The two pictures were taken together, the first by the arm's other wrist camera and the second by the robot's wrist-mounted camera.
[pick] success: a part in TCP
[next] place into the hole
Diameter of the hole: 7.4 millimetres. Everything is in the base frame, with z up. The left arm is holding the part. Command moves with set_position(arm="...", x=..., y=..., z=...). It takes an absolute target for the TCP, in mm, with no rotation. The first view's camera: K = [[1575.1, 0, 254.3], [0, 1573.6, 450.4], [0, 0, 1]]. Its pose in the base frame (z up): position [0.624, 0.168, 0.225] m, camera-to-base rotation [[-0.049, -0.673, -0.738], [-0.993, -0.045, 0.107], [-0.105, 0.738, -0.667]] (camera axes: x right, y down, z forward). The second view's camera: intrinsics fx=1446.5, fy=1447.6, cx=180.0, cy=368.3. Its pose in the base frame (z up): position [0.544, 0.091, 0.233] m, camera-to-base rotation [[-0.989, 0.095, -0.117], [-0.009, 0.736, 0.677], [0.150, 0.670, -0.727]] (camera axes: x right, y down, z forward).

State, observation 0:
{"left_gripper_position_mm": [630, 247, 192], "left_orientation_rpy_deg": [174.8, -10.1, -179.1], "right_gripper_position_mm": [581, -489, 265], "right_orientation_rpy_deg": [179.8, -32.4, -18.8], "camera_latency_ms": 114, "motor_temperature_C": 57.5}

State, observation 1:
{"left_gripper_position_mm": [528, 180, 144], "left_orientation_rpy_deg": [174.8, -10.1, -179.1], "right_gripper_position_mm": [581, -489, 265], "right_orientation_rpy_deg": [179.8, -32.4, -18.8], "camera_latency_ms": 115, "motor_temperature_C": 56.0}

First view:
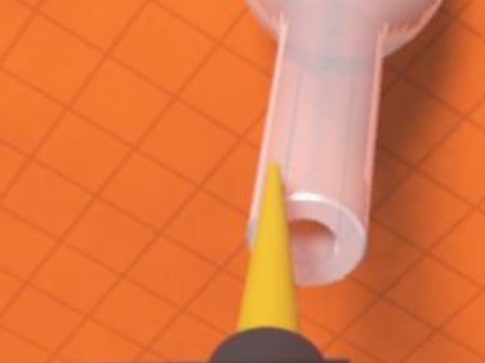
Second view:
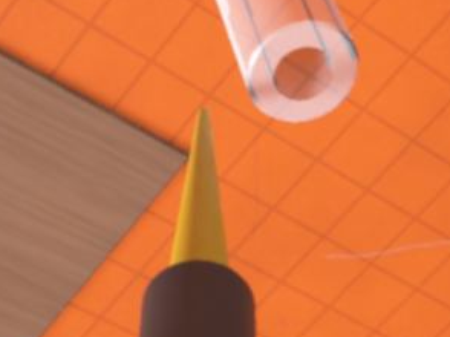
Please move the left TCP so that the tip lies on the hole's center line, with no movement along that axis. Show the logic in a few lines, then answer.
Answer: Now at [528, 180, 144]
Move by [-12, -3, 0]
x: 528 - 12 = 516
y: 180 - 3 = 177
z: 144 + 0 = 144
Answer: set_position(arm="left", x=516, y=177, z=144)
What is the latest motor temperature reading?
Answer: 56.0 C
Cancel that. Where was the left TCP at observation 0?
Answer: [630, 247, 192]
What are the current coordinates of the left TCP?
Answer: [528, 180, 144]
